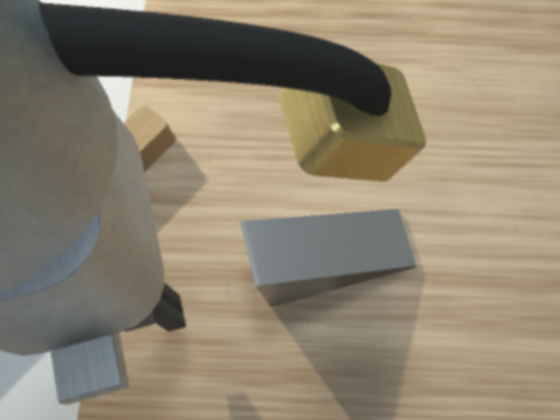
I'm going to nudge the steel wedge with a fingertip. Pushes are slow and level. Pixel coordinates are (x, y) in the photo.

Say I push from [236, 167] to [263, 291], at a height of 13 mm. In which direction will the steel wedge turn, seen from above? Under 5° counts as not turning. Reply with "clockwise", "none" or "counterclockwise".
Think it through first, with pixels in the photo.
In the photo, it goes mostly down.
The center of mass is at [312, 255].
The push's line passes left of the center of mass.
Pushing down, left of the center of mass, turns it counterclockwise.
Answer: counterclockwise
